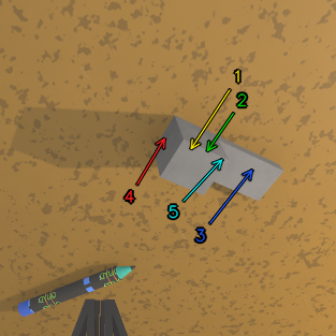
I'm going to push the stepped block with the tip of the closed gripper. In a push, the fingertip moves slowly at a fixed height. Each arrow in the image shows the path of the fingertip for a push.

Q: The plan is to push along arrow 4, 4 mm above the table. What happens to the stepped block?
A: It slides, and turns clockwise by about 25° (seen from above).
